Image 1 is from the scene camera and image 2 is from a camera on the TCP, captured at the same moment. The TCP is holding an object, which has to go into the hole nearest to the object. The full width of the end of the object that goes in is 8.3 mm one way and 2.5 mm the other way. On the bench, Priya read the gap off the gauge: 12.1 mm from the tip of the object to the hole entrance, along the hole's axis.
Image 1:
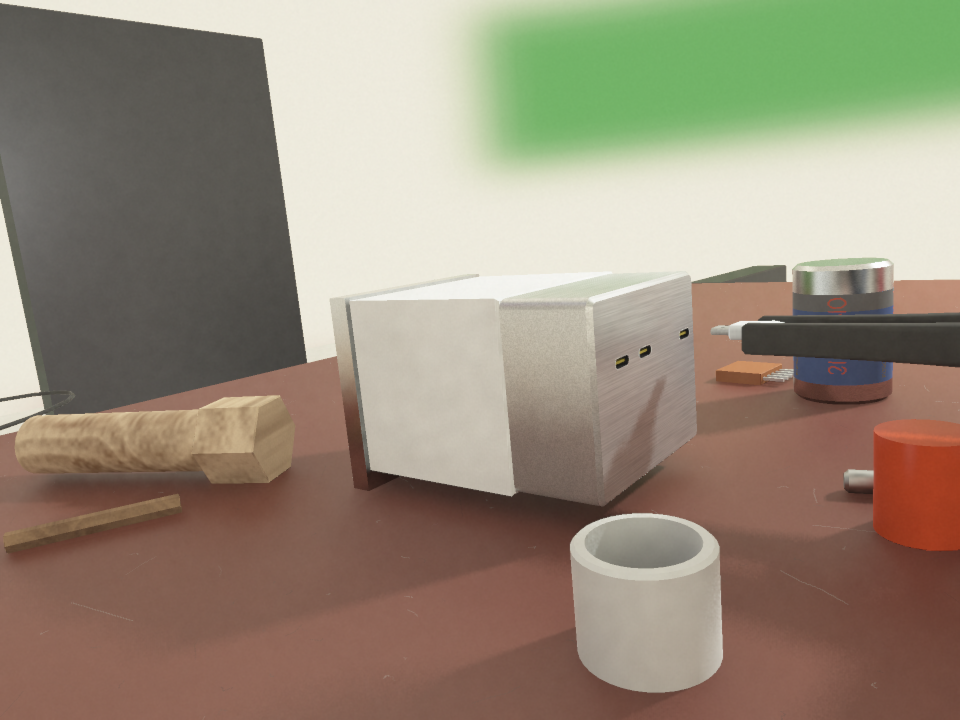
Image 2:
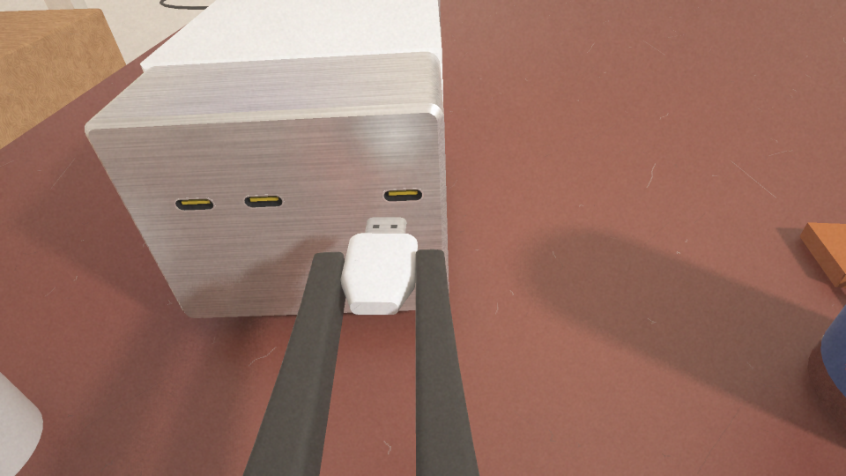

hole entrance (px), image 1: (684, 333)
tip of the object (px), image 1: (714, 330)
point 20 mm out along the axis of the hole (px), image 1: (741, 334)
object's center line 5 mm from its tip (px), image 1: (729, 330)
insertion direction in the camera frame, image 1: [-0.79, -0.04, 0.61]
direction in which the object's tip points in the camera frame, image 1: [-0.77, -0.03, 0.63]
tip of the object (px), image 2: (386, 221)
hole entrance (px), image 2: (403, 195)
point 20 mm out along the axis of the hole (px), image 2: (399, 252)
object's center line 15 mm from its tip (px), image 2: (379, 270)
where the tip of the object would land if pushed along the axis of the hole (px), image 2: (389, 188)
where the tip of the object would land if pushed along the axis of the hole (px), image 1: (680, 329)
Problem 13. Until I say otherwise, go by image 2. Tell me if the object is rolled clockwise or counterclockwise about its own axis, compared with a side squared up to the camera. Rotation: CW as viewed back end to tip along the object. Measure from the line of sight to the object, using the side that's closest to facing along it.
counterclockwise
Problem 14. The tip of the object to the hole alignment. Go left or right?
right
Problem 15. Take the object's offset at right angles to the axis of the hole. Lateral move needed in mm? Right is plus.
3.1 mm
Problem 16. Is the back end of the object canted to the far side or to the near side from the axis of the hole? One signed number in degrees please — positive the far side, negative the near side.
-0.6
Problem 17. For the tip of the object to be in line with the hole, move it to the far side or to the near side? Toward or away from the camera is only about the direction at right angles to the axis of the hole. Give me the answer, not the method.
far side
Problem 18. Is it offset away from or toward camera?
Toward
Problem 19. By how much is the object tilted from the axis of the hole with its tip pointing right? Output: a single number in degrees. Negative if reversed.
+1.9
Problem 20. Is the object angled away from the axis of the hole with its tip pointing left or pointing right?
right
